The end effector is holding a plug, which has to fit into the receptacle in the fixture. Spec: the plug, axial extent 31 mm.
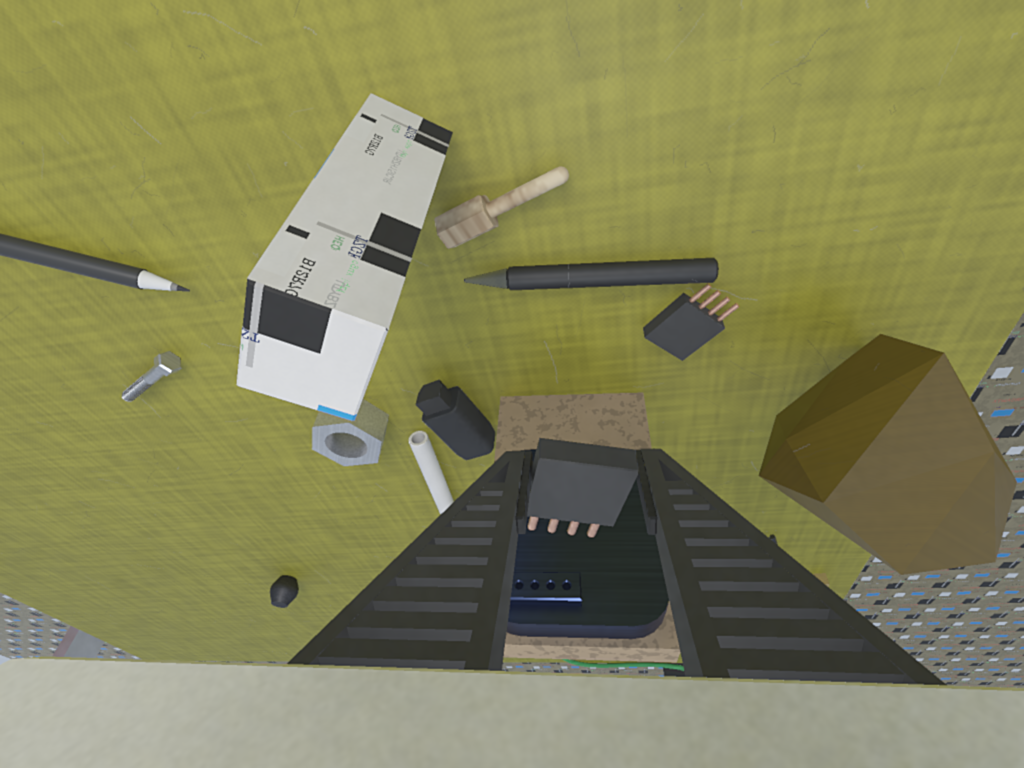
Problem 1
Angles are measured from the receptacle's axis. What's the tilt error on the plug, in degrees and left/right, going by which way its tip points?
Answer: 13.1° left
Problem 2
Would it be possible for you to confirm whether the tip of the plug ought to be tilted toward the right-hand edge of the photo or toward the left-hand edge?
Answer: It ought to be tilted toward the right-hand edge.
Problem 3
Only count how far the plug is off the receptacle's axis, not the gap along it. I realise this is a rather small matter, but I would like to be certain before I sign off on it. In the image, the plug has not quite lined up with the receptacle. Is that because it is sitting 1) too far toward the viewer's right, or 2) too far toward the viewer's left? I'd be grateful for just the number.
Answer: 1
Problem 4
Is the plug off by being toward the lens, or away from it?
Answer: Toward the lens, 5.2 mm.
